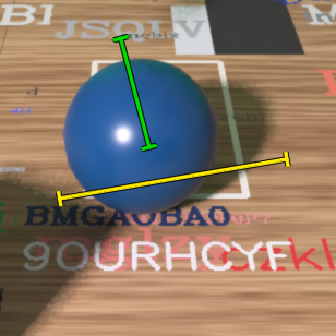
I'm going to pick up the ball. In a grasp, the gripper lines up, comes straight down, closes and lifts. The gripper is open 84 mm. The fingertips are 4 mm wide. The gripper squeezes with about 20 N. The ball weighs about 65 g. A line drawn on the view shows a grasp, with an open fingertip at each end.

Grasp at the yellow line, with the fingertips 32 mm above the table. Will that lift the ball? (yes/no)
no
